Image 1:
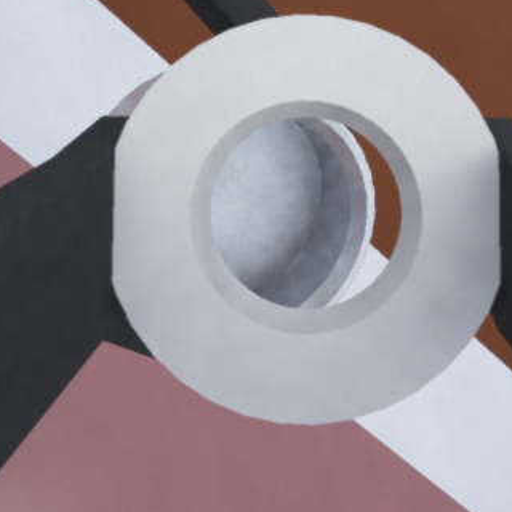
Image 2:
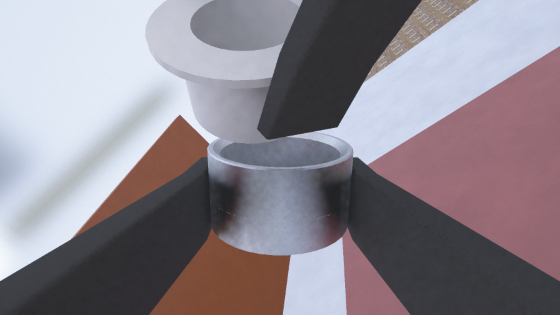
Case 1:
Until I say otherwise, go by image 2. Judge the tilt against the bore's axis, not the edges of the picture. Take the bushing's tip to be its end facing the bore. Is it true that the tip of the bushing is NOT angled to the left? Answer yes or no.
yes

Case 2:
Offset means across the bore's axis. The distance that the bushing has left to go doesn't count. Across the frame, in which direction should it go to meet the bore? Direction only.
right

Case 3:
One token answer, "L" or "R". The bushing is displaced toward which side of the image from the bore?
L

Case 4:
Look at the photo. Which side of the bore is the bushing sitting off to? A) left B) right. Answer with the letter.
A

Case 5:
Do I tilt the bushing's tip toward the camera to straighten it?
Yes.

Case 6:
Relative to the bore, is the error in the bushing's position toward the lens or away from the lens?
Toward the lens
